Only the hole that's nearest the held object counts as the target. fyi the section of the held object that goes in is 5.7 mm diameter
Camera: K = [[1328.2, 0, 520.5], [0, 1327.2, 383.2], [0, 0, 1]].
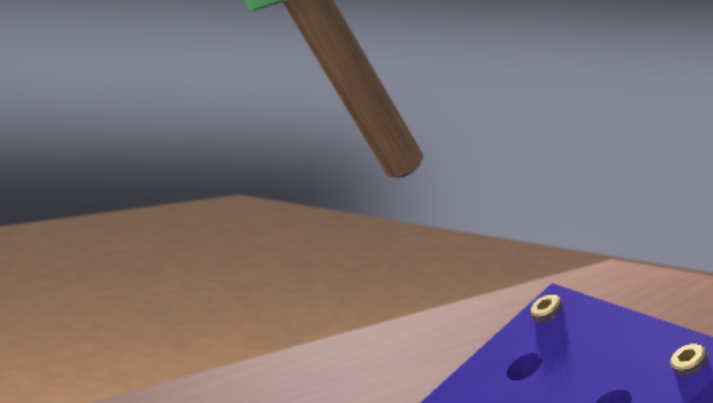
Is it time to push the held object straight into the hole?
Yes. It's lined up and straight, so slide it straight in.

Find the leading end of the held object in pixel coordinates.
(407, 168)

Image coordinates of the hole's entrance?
(524, 366)

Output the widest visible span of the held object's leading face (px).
30

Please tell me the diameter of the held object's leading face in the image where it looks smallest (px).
12

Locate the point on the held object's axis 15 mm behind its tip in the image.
(352, 75)

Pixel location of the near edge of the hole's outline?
(529, 376)

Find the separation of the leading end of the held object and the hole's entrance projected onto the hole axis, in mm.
37.2

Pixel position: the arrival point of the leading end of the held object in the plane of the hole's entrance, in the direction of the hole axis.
(524, 366)
